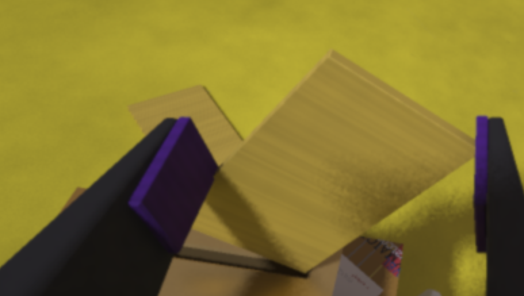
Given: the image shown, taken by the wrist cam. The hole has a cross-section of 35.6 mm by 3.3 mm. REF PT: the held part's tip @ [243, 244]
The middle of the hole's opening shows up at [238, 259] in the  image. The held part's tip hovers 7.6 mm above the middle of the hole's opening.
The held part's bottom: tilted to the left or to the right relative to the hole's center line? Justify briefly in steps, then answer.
Bottom at [243, 244]
50 mm back along its center line: [357, 149]
If it were straight, that would be at [244, 107]
The difference has a component of 112.1 px to the right
At about 5.48 px/mm, that's 112.1 / 5.48 = 20.5 mm
Its top leans asin(20.5 / 50) = 24° that way, so its bottom points to the left
Answer: left
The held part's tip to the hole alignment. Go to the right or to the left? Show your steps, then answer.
Bottom at [243, 244], hole at [238, 259]
Gap along the axis ≈ 7.6 mm
Pushed straight in, it lands at [243, 259]
Its miss has a component of 5.5 px to the right
Scale that way ≈ 4.33 px/mm
Offset = 5.5 / 4.33 = 1.3 mm
Answer: left
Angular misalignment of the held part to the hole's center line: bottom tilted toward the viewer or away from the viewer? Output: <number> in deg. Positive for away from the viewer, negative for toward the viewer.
9
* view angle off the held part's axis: 32 degrees
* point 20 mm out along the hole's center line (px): [237, 217]
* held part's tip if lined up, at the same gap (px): [237, 244]
